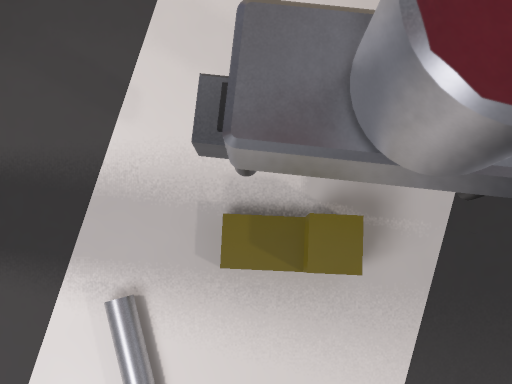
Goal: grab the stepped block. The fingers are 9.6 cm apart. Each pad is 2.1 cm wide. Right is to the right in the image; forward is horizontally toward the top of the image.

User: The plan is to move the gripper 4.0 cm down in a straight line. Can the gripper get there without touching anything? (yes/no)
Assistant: yes
